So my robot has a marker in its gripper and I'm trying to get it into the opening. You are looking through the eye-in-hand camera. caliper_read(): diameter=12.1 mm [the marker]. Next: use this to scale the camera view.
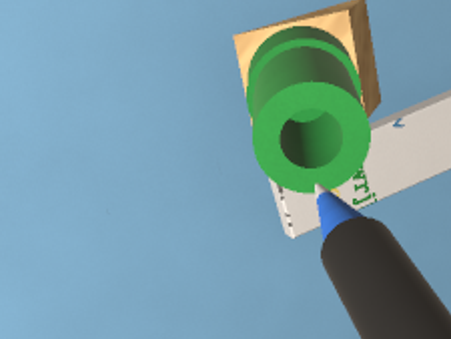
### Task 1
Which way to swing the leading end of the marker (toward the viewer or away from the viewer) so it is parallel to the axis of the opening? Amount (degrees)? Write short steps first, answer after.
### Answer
Leading end at (317, 186)
50 mm back along its center line: (403, 323)
If it were straight, that would be at (339, 313)
The difference has a component of 22.8 px away from the viewer
At about 6.37 px/mm, that's 22.8 / 6.37 = 3.6 mm
Its rear end leans asin(3.6 / 50) = 4° that way, so its leading end points toward the viewer
Final answer: away, 4°
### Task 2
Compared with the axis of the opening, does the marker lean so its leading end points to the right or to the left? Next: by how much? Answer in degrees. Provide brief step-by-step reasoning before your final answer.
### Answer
Leading end at (317, 186)
50 mm back along its center line: (403, 323)
If it were straight, that would be at (339, 313)
The difference has a component of 61.1 px to the right
At about 7.39 px/mm, that's 61.1 / 7.39 = 8.3 mm
Its rear end leans asin(8.3 / 50) = 10° that way, so its leading end points to the left
Final answer: left, 10°
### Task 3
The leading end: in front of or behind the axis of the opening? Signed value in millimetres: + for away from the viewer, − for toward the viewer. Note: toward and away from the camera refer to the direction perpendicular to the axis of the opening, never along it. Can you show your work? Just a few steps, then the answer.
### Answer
Leading end at (317, 186), opening at (311, 139)
Gap along the axis ≈ 31.5 mm
Pushed straight in, it lands at (309, 137)
Its miss has a component of 2.3 px toward the viewer
Scale that way ≈ 4.23 px/mm
Offset = 2.3 / 4.23 = 0.5 mm
Final answer: -0.5
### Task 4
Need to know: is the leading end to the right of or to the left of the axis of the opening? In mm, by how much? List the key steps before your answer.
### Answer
Leading end at (317, 186), opening at (311, 139)
Gap along the axis ≈ 31.5 mm
Pushed straight in, it lands at (309, 137)
Its miss has a component of 1.7 px to the left
Scale that way ≈ 4.5 px/mm
Offset = 1.7 / 4.5 = 0.4 mm
Final answer: left, 0.4 mm
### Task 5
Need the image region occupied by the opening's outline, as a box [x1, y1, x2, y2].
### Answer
[279, 108, 343, 168]
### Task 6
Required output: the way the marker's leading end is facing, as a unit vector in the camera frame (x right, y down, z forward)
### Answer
[-0.07, -0.40, 0.91]
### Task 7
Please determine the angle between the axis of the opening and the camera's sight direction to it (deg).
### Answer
18°
